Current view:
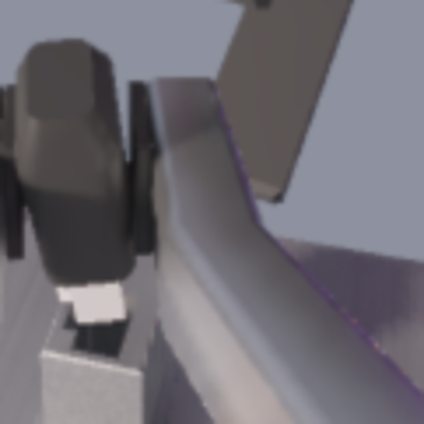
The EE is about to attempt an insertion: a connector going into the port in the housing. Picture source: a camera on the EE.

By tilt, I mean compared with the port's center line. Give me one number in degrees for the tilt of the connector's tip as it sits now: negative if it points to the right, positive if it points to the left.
-5°

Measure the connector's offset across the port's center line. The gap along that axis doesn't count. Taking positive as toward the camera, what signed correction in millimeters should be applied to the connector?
-1.4 mm

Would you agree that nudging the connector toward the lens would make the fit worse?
Yes

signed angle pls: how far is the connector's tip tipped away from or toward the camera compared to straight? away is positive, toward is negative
+18°

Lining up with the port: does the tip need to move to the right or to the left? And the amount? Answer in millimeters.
Right, 0.7 mm

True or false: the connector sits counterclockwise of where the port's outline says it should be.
True.

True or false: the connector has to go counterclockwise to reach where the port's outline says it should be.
False.

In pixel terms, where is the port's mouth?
(105, 322)

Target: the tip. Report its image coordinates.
(99, 282)

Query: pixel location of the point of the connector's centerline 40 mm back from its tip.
(65, 110)

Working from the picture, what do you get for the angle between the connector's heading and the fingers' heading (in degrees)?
73 deg

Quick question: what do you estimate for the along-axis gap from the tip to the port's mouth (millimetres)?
9.0 mm

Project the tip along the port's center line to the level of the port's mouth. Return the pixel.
(100, 329)
